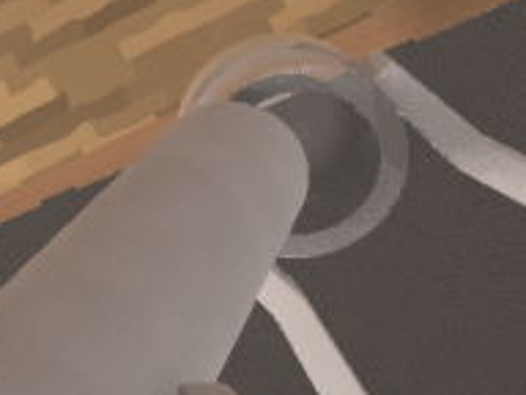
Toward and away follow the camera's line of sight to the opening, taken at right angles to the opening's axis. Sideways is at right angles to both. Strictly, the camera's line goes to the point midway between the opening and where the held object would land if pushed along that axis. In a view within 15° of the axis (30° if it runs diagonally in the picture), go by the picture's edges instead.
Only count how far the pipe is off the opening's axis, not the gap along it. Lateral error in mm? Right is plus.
-12.8 mm
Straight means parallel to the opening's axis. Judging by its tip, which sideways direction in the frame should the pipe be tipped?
Left
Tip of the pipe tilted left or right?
Right
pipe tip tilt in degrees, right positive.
15
